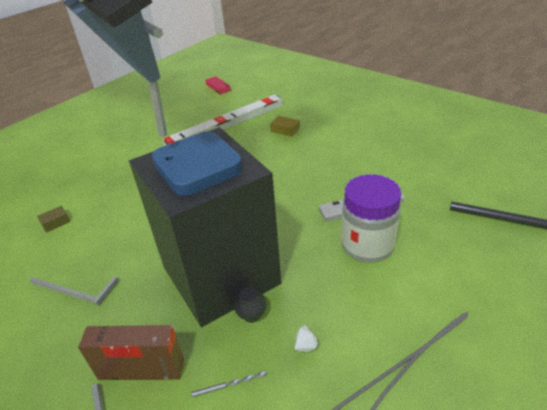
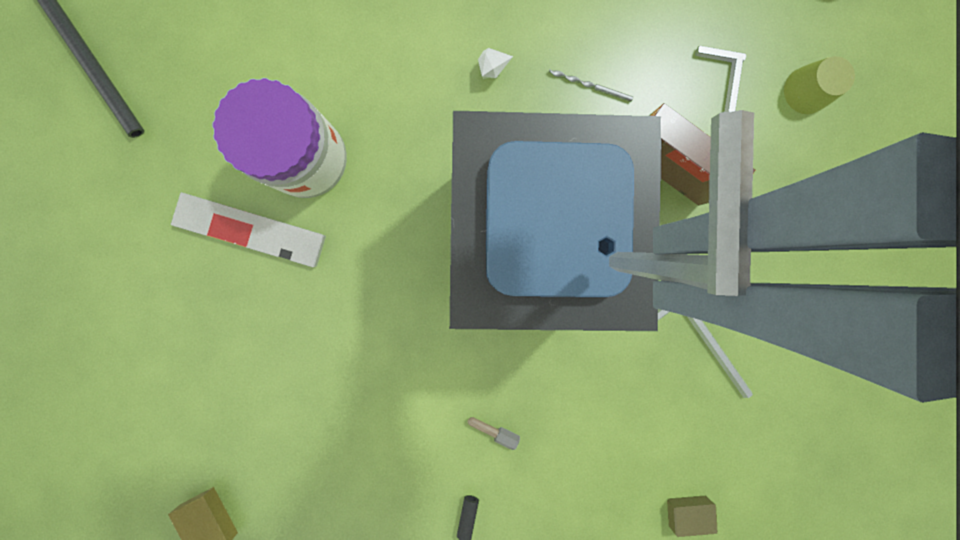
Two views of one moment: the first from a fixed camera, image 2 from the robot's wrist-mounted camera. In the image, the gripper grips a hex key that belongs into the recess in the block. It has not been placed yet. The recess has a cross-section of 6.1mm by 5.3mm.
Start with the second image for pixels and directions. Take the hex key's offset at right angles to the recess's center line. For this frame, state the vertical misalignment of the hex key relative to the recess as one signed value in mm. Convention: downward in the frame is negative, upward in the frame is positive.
-4.9 mm
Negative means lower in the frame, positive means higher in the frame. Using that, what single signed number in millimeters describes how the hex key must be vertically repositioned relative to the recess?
+4.9 mm
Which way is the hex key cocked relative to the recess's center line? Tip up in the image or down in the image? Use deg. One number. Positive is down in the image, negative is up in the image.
-2
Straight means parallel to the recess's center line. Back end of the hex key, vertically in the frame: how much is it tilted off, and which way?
2°, down
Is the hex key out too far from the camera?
No
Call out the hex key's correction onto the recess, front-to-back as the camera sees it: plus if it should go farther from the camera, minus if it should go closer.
+1.6 mm
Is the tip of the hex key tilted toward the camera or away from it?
away
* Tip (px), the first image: (163,135)
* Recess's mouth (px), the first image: (169,157)
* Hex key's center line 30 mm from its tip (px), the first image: (154,90)
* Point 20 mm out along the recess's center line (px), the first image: (162,131)
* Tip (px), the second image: (617,261)
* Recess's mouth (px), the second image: (606,246)
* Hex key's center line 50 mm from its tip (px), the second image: (682,269)
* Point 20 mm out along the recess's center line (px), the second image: (627,243)
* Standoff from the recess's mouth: 1.44 cm
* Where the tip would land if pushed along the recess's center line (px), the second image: (603,262)
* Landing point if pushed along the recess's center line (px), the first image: (167,153)
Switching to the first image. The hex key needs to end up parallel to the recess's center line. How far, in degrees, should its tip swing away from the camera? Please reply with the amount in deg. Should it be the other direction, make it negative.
3
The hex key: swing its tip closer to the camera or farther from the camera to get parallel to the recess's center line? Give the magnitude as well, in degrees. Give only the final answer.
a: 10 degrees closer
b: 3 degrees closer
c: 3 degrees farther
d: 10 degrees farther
c
